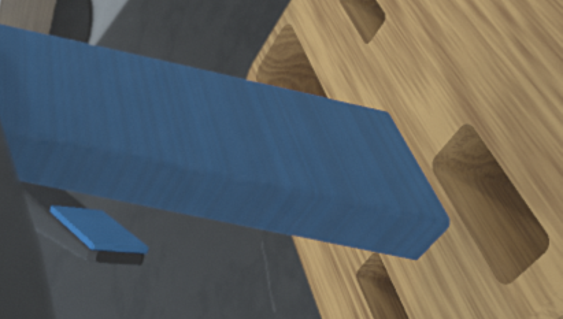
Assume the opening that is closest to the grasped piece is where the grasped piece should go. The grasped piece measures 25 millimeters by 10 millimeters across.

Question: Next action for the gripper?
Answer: It's lined up and straight, so push it straight in.
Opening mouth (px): (484, 199)
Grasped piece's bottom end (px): (399, 181)
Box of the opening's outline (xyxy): [428, 118, 554, 290]
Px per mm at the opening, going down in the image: 6.0
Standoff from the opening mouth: 1.6 cm
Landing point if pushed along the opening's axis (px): (484, 199)
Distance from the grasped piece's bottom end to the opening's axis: 0.0 cm
